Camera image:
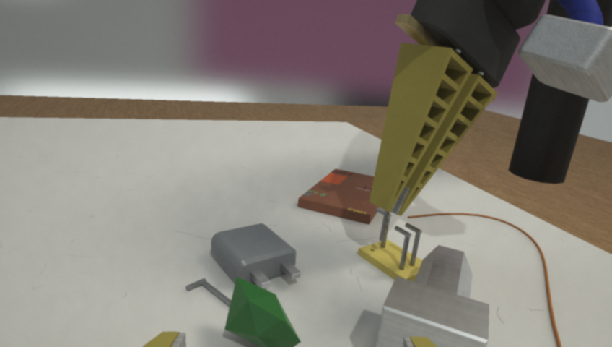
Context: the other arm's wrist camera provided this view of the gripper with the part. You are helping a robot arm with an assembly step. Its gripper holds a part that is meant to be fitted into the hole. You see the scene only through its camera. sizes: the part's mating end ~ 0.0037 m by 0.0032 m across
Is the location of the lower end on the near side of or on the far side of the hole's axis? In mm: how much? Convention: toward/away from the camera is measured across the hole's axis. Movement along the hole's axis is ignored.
near side, 4 mm

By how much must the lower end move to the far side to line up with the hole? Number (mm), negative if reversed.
4

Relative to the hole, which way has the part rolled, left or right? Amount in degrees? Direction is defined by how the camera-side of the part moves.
Can't tell exactly from this view: somewhere between 63° left and 26° right. A closer look or another angle would help.
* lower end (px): [381, 240]
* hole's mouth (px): [372, 250]
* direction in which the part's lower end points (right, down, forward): [-0.11, 0.93, 0.34]
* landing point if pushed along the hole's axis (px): [379, 253]
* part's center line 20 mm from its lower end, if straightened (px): [385, 215]
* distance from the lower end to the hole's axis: 7 mm
